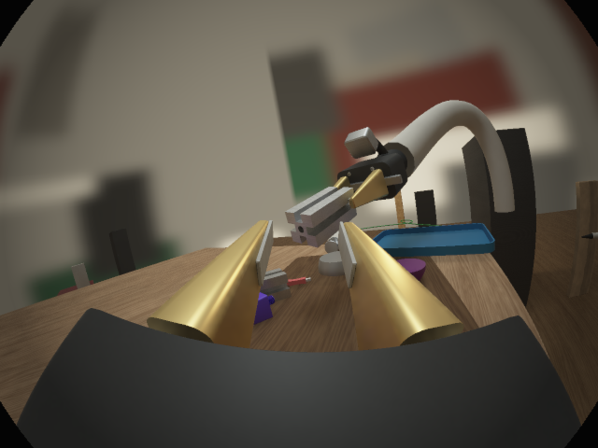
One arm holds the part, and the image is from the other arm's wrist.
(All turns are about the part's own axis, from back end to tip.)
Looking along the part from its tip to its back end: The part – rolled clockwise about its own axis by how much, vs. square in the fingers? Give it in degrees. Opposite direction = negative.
11
